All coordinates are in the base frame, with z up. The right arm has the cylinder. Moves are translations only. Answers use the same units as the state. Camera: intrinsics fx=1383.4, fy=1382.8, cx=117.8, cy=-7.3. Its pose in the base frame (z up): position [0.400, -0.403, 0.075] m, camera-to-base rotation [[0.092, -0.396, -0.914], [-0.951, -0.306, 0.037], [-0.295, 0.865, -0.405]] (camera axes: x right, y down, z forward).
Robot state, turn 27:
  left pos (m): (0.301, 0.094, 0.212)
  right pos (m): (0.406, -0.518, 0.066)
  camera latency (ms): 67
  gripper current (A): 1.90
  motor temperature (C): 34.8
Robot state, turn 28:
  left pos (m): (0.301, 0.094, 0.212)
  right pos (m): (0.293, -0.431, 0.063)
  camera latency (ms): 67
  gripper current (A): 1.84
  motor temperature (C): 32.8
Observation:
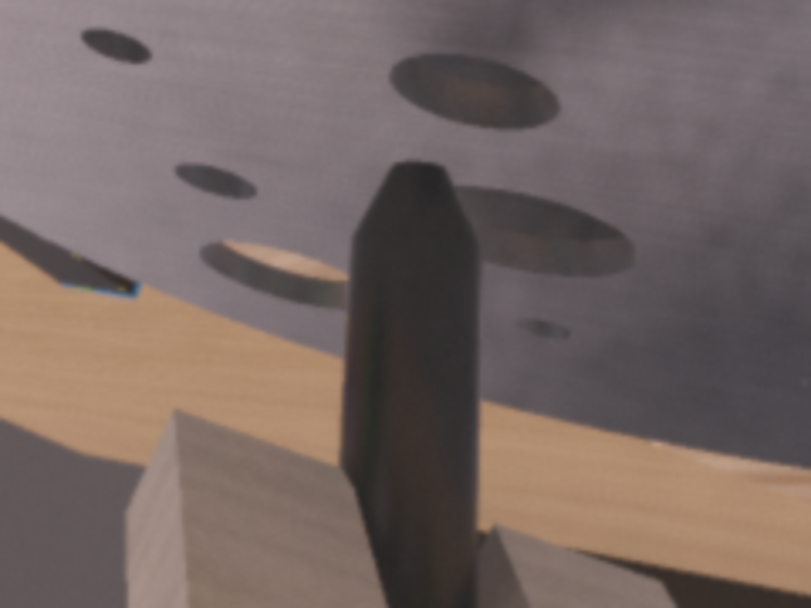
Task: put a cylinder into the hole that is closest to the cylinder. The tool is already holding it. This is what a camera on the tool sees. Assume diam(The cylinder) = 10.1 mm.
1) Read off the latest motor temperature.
32.8 C
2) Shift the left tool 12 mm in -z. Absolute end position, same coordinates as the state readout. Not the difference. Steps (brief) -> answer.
Now at (0.301, 0.094, 0.212)
Move by (0.000, 0.000, -0.012)
x: 0.301 + 0.000 = 0.301
y: 0.094 + 0.000 = 0.094
z: 0.212 - 0.012 = 0.200
So: (0.301, 0.094, 0.200)
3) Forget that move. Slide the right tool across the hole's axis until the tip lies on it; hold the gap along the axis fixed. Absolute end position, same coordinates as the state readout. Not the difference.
(0.299, -0.432, 0.063)
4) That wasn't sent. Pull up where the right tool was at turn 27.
(0.406, -0.518, 0.066)
